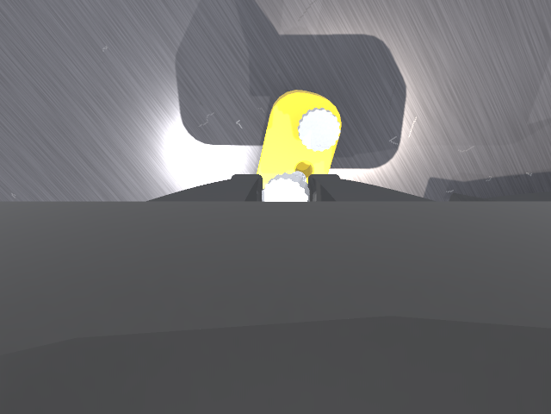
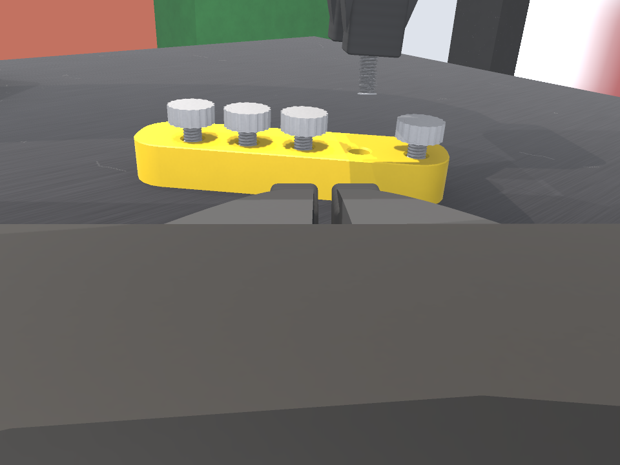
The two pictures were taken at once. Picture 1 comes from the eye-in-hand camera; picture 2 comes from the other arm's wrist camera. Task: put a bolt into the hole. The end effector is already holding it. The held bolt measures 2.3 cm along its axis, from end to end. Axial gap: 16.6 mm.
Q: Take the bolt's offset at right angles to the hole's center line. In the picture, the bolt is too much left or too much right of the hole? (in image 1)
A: Too much left
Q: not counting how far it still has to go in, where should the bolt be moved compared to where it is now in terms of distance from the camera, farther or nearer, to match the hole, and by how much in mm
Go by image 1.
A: farther, 2.2 mm
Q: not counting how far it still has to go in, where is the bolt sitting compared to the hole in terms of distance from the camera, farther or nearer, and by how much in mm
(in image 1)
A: nearer, 2.2 mm
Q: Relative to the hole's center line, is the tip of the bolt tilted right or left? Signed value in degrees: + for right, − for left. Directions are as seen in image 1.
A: 12
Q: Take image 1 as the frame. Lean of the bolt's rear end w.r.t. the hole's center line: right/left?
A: left
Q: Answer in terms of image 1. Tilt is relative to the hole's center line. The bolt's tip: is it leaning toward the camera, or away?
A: away
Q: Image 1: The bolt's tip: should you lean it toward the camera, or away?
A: toward
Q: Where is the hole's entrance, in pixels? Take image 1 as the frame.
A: (304,170)
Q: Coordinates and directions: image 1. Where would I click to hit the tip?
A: (298,179)
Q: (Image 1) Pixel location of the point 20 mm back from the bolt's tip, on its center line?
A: (286,198)
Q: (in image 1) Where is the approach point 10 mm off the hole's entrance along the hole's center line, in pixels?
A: (305,178)
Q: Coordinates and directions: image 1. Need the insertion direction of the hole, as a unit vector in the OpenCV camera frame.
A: [0.01, -0.37, 0.93]
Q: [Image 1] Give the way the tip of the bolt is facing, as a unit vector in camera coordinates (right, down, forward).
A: [0.23, -0.36, 0.90]
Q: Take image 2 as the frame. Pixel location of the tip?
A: (367,94)
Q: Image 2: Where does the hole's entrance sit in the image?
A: (359,150)
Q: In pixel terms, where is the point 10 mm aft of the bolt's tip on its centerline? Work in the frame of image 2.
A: (368,59)
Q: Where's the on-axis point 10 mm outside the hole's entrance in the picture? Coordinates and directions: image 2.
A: (362,118)
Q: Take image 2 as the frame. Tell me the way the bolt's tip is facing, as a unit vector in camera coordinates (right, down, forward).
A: [-0.02, 0.97, 0.25]
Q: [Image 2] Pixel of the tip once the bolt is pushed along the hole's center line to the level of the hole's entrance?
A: (362,147)
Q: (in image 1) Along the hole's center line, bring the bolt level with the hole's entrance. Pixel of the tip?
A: (296,166)
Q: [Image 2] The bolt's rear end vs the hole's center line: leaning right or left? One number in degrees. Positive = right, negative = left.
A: -3
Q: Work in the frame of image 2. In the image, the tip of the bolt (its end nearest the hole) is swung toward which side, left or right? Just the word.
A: right
